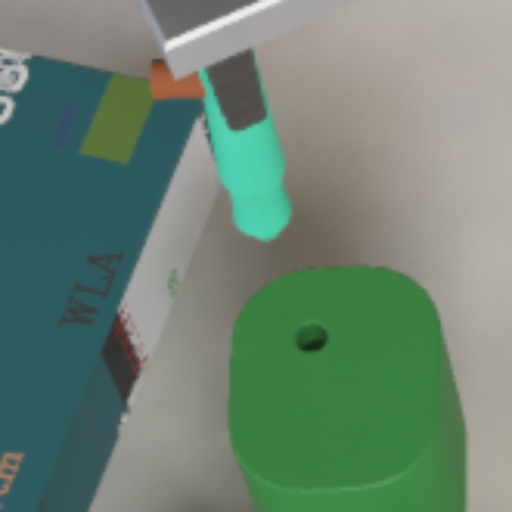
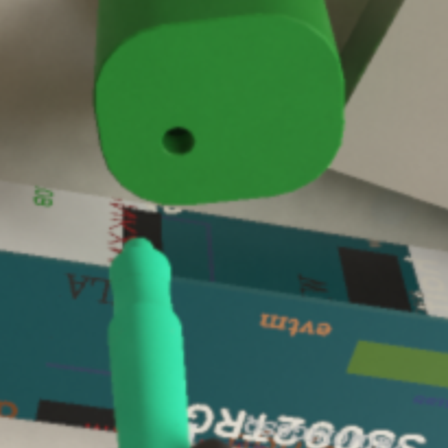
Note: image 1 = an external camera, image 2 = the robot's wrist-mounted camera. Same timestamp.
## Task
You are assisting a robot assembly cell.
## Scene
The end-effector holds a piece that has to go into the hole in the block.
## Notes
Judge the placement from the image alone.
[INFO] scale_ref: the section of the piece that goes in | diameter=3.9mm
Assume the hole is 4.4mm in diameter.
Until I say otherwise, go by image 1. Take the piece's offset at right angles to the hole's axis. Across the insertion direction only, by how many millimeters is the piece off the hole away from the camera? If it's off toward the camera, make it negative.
+6.6 mm
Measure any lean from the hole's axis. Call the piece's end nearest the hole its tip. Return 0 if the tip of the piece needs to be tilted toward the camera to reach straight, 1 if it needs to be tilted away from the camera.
0
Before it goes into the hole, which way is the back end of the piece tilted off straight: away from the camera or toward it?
The back end is tilted 4° toward the camera.
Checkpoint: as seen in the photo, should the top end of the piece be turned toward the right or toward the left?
left
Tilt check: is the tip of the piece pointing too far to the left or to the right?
left
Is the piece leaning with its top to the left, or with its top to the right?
Top to the right
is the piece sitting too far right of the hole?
no
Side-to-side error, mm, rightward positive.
-1.2 mm
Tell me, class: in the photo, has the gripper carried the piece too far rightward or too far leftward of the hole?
It has carried it too far leftward.
